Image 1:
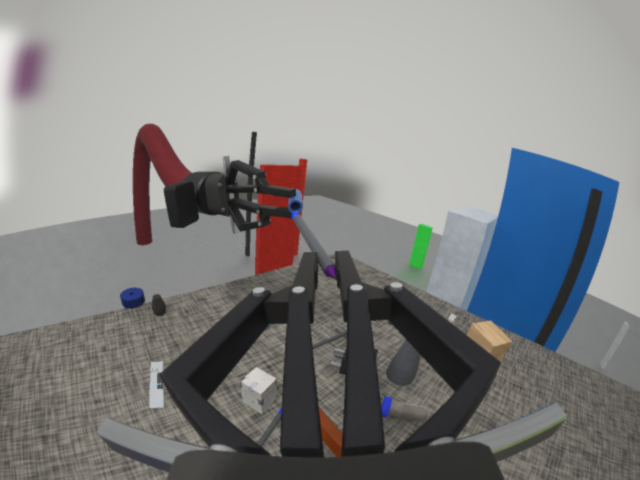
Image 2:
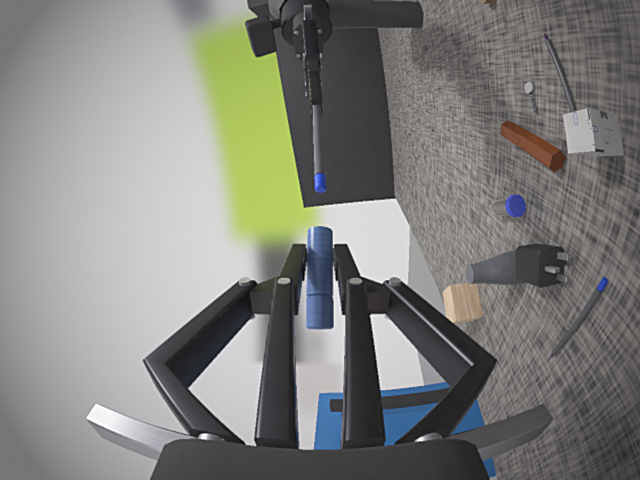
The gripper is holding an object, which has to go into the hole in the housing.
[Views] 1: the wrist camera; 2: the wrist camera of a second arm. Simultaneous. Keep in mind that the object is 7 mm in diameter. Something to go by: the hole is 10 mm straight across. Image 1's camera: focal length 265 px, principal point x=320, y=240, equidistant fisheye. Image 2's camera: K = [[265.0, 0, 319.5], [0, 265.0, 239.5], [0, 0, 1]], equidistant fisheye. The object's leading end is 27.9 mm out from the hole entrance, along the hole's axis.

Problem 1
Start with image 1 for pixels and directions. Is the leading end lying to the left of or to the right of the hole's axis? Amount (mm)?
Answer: 0 mm
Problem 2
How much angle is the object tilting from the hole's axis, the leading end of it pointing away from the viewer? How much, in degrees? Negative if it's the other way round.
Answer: 3
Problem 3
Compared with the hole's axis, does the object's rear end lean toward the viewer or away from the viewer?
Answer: Toward
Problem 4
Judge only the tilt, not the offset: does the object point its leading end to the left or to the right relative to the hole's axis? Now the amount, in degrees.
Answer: Left, 9°
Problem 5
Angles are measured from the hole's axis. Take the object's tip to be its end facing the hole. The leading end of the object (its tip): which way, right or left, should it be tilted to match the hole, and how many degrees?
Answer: Right, 9°
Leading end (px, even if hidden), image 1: x=295, y=215
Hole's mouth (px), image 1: x=295, y=206
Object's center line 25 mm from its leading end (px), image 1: x=299, y=222
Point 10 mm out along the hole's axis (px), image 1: x=295, y=209
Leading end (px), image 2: x=320, y=190
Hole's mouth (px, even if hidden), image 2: x=320, y=231
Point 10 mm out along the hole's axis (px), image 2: x=320, y=215
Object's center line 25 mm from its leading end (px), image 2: x=319, y=163
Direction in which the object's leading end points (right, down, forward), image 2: [0.03, 0.86, -0.51]
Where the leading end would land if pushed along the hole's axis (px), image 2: x=320, y=231
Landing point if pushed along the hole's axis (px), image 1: x=295, y=207
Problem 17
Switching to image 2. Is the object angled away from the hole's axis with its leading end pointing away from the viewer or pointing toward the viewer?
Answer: Toward
